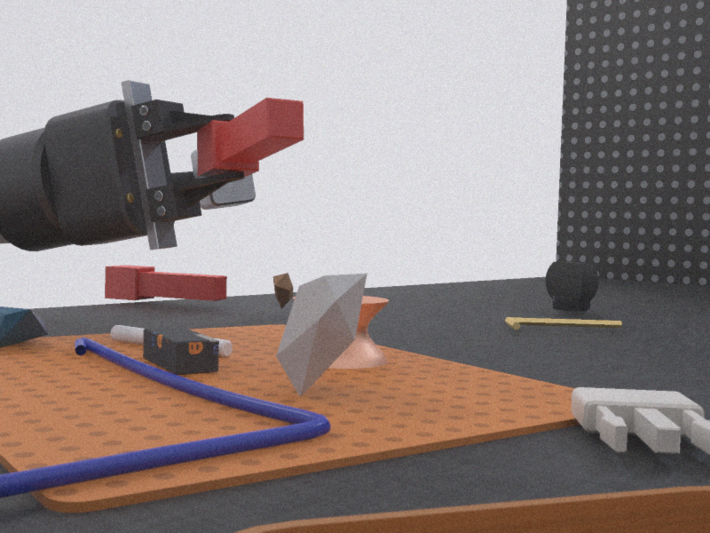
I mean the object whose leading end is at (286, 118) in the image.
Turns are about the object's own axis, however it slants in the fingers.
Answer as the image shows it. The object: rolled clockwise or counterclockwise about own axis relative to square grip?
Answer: clockwise
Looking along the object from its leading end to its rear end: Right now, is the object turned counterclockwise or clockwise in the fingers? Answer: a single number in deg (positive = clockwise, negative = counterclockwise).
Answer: 9
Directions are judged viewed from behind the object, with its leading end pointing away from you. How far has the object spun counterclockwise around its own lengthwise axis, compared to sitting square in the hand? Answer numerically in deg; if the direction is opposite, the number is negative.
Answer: 9
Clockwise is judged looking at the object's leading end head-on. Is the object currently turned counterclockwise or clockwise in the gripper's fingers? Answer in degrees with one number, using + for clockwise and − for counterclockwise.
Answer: 9
